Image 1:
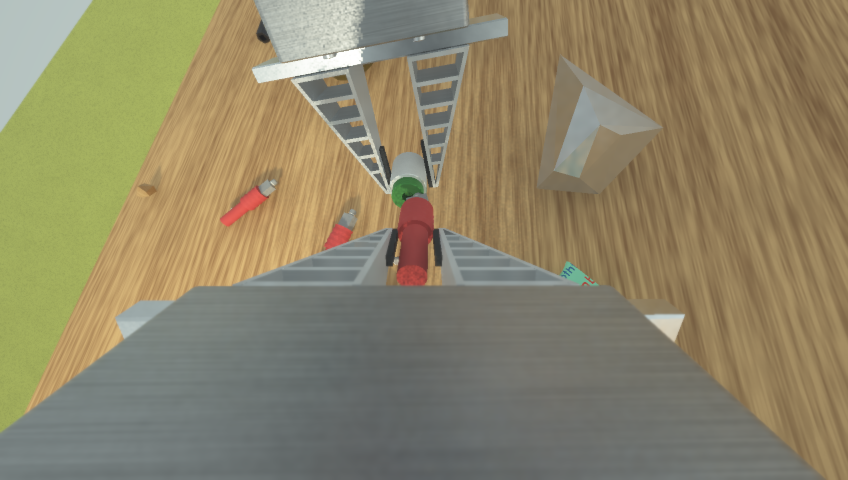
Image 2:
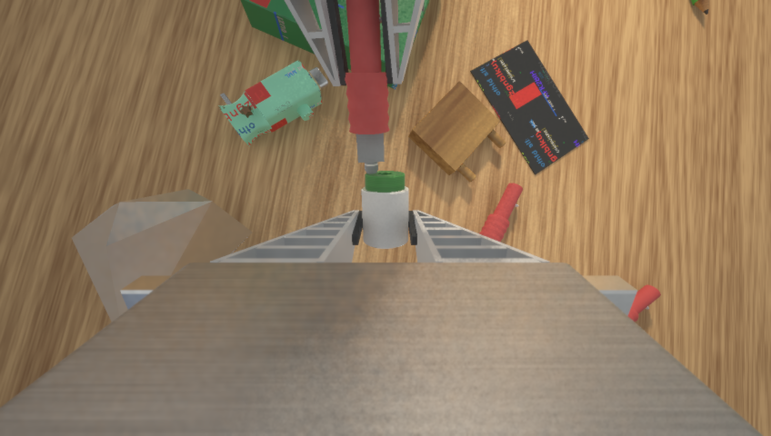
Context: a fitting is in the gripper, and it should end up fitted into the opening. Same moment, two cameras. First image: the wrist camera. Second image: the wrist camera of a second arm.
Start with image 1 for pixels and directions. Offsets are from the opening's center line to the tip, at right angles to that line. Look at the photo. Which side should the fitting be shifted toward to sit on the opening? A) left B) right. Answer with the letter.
A
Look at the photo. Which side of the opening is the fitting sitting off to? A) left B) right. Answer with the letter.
B
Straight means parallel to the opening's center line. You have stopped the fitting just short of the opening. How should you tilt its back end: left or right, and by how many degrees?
Right, 2°
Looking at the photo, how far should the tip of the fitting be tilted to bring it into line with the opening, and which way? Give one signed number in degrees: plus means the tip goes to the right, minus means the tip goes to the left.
-2°
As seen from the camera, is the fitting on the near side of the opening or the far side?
near
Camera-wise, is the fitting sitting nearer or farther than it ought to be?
nearer
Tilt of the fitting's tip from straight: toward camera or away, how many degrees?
Away, 10°
